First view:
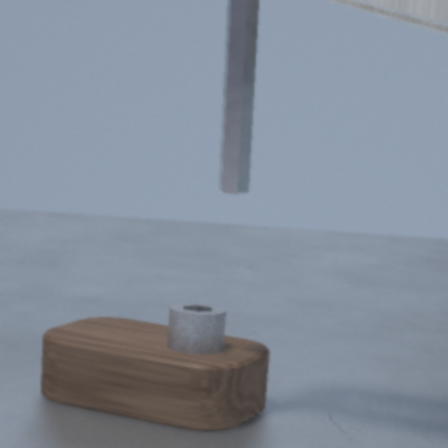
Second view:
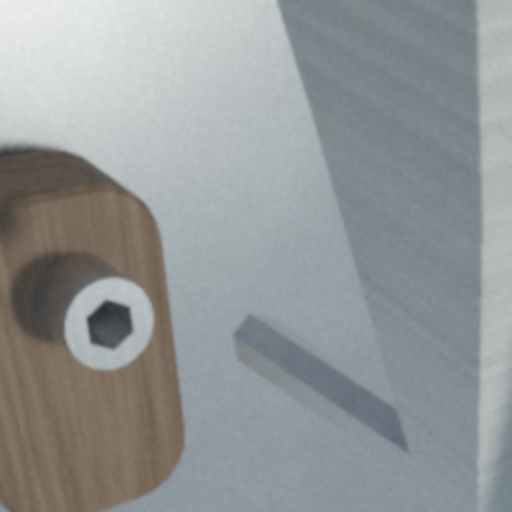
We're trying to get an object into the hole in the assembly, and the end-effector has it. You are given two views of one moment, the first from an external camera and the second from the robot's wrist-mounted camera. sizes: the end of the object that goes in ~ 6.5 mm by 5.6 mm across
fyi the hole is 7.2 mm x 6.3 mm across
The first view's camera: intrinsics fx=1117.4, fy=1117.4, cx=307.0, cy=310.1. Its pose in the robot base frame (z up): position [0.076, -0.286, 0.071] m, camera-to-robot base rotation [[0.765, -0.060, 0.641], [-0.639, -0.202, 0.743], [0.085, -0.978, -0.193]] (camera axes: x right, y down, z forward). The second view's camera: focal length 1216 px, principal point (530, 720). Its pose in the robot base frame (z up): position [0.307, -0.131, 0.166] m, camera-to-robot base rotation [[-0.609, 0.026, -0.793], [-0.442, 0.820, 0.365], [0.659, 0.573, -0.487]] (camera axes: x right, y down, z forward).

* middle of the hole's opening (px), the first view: (198, 308)
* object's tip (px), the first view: (233, 191)
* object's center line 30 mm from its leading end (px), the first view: (241, 41)
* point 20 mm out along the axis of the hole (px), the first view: (204, 216)
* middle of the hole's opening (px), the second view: (110, 325)
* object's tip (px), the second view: (252, 336)
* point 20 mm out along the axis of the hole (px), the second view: (190, 392)
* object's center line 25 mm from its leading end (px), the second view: (391, 429)
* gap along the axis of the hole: 27 mm
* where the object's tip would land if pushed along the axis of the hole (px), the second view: (138, 249)
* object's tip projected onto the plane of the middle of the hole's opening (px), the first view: (224, 318)

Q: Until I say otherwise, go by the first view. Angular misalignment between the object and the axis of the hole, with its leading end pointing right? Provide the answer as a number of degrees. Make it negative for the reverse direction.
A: 1.2

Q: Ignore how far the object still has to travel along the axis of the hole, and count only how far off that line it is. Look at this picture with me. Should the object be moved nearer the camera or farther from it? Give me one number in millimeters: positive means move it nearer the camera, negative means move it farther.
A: -9 mm

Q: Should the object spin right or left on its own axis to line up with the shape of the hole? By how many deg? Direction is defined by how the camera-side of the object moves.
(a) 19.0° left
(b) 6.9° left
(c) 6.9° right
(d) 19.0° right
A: b

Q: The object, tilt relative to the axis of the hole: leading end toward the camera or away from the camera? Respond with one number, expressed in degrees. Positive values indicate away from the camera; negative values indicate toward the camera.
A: 3.3

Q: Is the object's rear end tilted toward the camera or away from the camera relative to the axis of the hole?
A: toward
